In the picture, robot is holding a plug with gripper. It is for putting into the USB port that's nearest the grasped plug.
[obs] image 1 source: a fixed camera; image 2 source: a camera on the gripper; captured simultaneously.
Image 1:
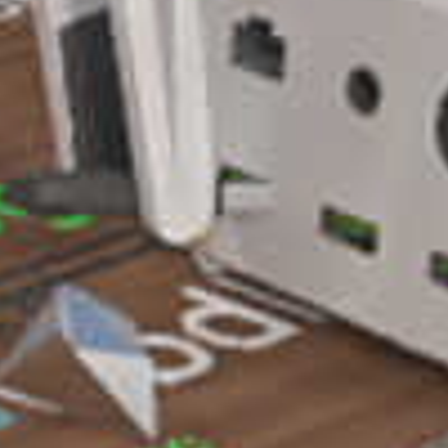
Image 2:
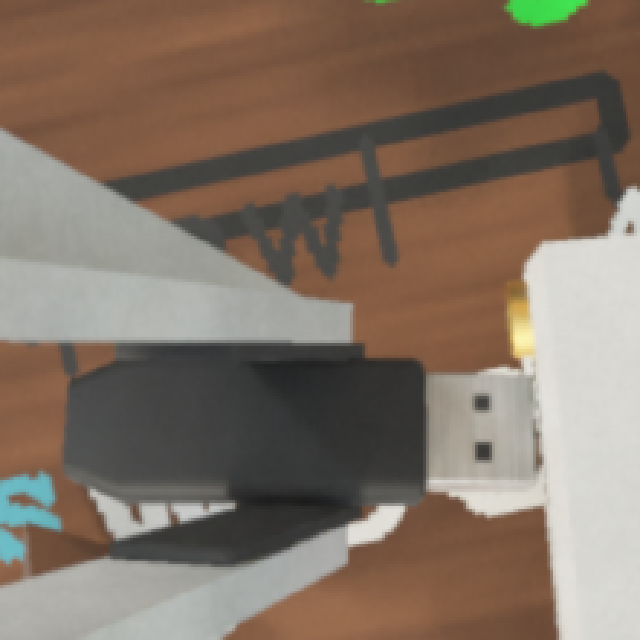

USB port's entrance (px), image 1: (245, 187)
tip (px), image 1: (250, 197)
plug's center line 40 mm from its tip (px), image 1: (65, 193)
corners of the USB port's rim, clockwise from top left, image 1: (221, 163), (272, 184), (269, 211), (218, 190)
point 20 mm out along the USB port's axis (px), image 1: (161, 209)
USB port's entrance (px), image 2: (537, 412)
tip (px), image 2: (531, 433)
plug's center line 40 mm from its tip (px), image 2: (157, 429)
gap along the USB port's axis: 0.8 mm
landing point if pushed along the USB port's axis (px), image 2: (539, 432)
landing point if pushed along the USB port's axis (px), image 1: (253, 196)
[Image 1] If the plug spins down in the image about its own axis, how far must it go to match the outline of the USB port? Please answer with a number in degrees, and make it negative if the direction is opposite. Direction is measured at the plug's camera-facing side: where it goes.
+18.5
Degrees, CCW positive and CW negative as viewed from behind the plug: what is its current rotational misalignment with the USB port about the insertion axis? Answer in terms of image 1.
18.5°
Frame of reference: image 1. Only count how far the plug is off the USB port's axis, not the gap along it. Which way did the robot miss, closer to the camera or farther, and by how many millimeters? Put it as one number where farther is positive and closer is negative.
-1.5 mm
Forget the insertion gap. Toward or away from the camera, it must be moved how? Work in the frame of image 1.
Away from the camera
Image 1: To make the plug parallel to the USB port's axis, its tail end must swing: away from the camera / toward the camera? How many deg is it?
toward, 1.4°
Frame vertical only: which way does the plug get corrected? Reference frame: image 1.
Toward the top
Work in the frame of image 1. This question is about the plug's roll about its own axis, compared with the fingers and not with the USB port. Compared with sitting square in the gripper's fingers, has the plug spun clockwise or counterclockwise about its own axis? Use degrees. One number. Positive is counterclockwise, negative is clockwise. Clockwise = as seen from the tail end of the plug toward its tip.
+18.3
